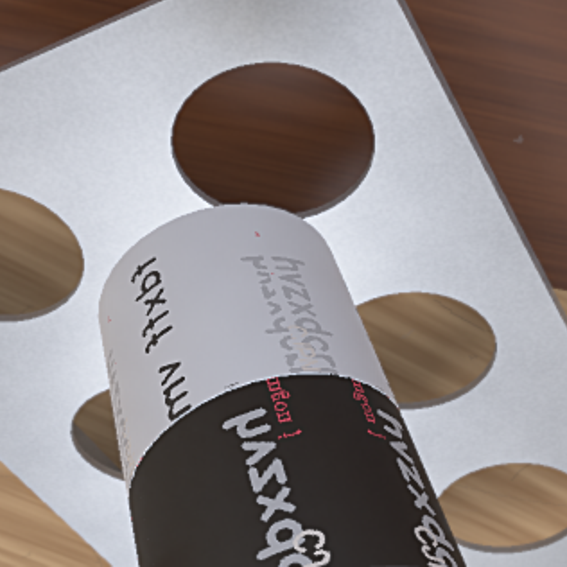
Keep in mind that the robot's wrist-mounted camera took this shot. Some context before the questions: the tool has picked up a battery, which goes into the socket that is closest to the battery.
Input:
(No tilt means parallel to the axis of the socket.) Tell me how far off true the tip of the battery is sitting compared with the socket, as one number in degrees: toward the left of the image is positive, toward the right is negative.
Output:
15°
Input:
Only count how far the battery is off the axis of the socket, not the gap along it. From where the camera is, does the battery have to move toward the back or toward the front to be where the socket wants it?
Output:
back
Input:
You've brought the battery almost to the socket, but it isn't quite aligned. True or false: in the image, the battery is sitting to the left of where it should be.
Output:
True
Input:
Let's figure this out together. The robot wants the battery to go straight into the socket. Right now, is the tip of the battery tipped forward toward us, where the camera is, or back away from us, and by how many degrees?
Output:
Back away from us, 2 degrees.
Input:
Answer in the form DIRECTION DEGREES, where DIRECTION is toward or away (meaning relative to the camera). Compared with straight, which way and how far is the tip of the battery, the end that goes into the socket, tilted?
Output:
away 2
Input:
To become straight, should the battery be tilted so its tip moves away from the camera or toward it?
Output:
It should be tilted so its tip moves toward the camera.
